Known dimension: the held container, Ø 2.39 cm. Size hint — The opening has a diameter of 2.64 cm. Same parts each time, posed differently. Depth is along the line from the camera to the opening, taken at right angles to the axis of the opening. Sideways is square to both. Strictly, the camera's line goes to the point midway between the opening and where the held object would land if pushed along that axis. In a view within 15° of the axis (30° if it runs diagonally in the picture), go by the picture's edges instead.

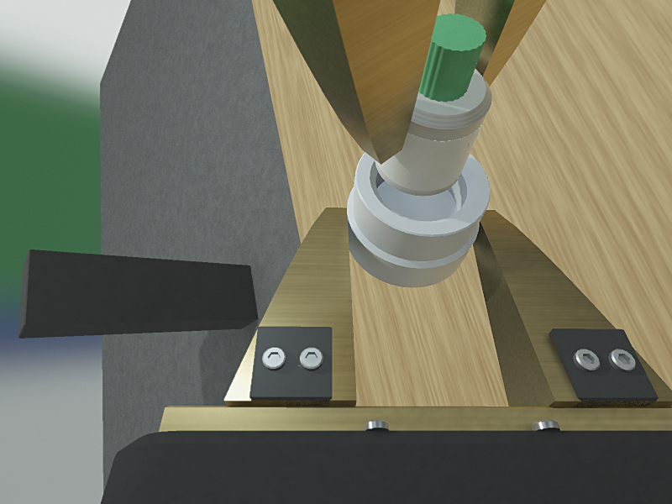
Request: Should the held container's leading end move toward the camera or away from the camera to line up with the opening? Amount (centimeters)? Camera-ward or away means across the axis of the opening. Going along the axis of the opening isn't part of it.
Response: 0.1 cm toward

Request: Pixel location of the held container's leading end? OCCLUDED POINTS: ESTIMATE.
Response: [416, 165]

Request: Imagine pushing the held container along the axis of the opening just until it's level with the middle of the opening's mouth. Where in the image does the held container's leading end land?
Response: [414, 173]

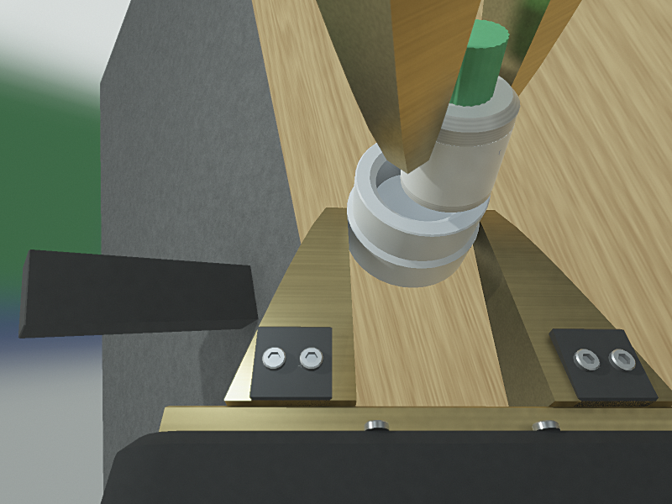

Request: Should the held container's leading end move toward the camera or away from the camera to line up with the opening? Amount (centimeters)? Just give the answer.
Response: 0.4 cm away

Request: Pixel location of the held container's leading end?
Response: [444, 185]

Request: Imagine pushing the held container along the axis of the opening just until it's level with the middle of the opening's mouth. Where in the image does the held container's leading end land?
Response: [440, 195]

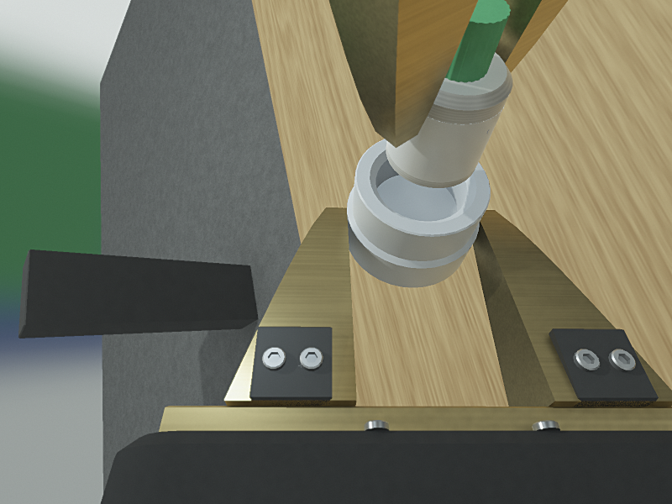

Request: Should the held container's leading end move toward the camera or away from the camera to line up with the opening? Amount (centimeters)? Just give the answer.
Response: 0.0 cm

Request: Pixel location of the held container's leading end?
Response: [429, 158]

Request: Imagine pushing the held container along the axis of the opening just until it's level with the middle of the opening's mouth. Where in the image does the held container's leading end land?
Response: [422, 179]

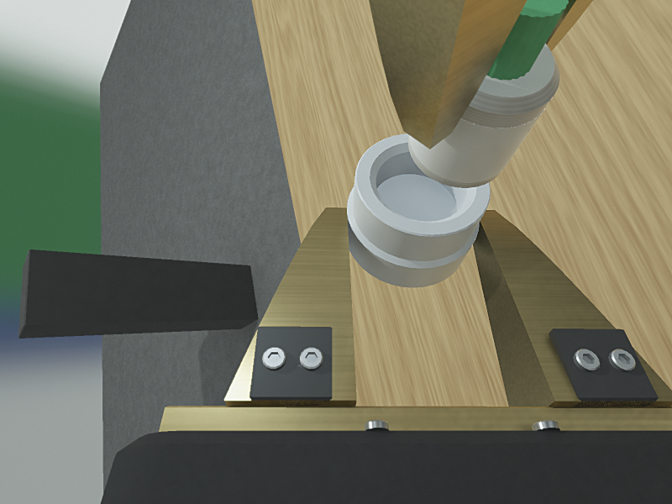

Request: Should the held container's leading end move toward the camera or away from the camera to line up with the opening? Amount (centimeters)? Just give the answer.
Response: 0.3 cm away

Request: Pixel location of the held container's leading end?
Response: [455, 151]

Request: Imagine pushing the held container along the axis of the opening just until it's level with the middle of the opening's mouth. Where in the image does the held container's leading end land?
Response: [438, 194]

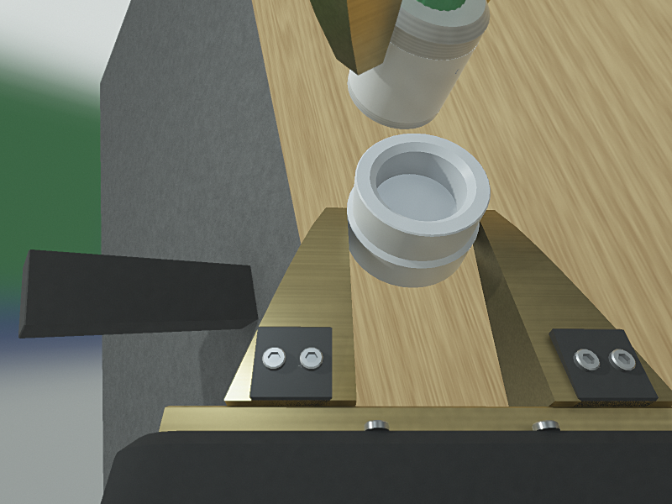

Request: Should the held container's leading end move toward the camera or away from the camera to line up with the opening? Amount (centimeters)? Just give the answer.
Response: 0.5 cm toward

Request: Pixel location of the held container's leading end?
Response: [392, 96]

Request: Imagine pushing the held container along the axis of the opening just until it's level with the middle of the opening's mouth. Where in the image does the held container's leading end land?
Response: [381, 158]

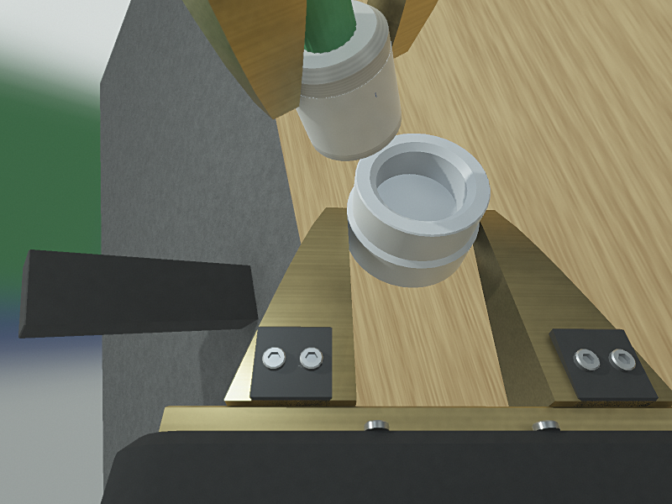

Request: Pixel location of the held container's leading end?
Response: [356, 128]

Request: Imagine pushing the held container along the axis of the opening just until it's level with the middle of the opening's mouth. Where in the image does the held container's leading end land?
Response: [352, 168]

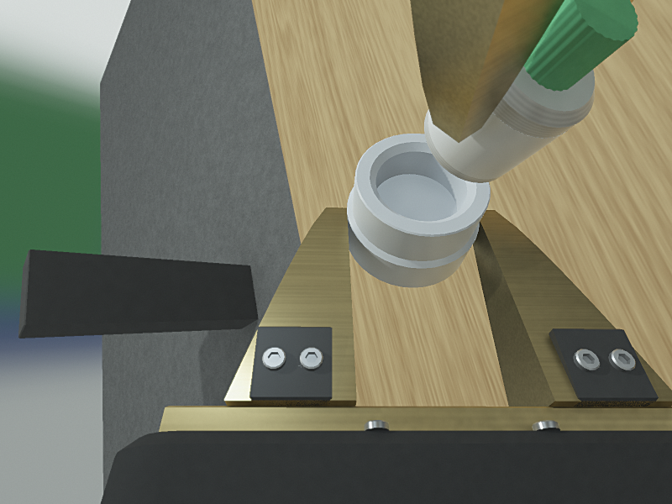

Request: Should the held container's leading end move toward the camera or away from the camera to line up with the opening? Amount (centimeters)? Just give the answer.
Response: 0.1 cm away

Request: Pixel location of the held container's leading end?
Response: [465, 141]

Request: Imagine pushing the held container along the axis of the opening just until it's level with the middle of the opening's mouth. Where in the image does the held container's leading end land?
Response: [446, 189]

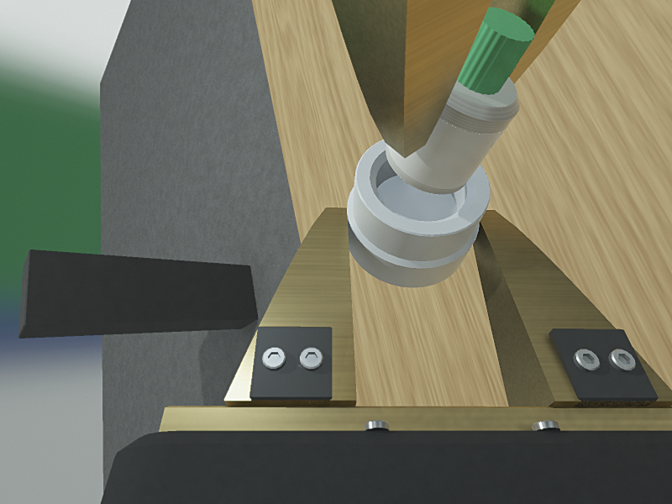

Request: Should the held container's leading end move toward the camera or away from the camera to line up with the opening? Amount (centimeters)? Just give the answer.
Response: 0.0 cm

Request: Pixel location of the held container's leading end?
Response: [424, 165]

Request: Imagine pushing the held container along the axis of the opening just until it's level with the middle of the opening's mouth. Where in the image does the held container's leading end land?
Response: [420, 177]
